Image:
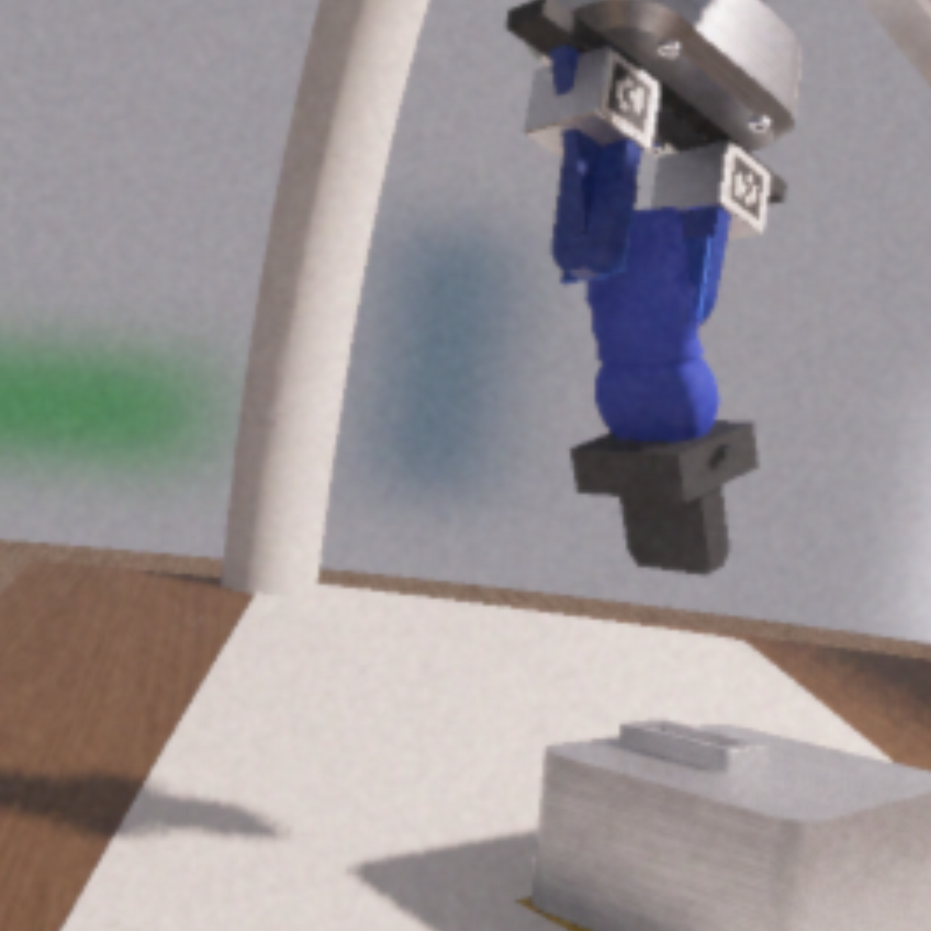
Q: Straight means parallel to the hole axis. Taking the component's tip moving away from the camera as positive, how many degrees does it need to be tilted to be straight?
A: -16°
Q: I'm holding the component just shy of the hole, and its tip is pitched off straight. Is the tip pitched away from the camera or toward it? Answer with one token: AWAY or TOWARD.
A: AWAY
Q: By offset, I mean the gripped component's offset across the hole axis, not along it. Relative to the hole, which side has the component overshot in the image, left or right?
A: Left
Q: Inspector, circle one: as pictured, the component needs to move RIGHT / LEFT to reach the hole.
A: Right
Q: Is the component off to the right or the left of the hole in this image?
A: The left
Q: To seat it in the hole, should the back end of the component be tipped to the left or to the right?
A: right
